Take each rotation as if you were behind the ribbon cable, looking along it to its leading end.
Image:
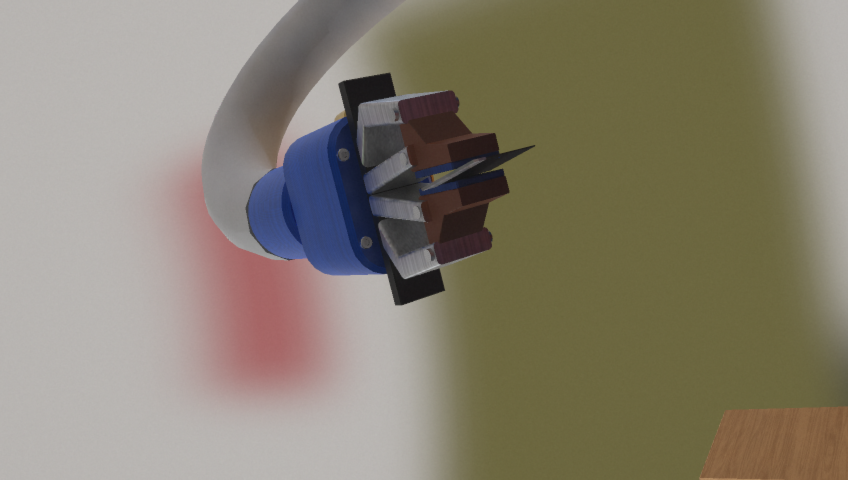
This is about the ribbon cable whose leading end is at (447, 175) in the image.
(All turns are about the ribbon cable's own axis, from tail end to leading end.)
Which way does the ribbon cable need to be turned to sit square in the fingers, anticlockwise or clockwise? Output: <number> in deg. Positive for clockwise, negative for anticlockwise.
-14
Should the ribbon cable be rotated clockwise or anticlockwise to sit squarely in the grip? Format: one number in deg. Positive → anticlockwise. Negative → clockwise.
14
